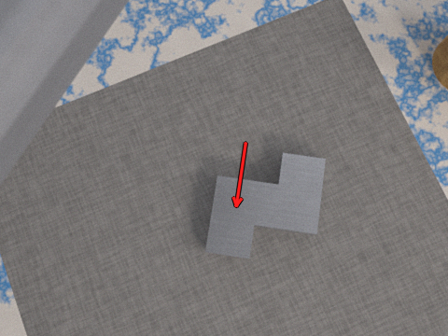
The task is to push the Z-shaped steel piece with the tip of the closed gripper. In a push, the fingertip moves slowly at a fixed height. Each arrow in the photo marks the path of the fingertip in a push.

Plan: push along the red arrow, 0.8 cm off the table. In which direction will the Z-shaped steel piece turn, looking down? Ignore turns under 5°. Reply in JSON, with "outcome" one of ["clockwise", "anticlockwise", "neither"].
{"outcome": "anticlockwise"}
